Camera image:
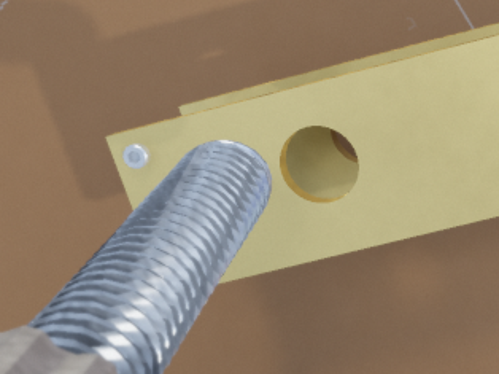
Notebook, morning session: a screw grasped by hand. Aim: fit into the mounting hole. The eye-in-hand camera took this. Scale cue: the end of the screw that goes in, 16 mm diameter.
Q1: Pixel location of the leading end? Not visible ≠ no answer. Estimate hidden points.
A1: (226,180)
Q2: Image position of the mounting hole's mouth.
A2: (319,164)
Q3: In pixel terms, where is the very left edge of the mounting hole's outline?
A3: (279,164)
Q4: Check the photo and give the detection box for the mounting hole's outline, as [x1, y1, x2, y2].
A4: [279, 126, 358, 202]
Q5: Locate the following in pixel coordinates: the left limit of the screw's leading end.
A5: (182,182)
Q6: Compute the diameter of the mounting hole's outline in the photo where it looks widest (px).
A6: 82 px
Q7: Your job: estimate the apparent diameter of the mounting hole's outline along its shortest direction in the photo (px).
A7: 75 px
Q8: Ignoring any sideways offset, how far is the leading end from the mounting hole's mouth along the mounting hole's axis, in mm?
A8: 34 mm
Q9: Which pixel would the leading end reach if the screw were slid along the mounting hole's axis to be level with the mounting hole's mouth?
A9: (304,132)
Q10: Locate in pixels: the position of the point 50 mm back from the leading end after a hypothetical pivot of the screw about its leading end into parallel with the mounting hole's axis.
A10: (26,305)
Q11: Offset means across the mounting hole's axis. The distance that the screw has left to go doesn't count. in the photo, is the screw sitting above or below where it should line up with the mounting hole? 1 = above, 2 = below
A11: 1
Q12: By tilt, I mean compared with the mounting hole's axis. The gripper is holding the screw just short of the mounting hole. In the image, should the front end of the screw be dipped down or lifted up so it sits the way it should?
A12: down
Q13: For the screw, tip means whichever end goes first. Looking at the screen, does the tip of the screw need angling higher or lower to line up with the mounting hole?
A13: Lower
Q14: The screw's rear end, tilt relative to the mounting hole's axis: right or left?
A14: Right
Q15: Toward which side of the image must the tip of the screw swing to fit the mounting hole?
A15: Right
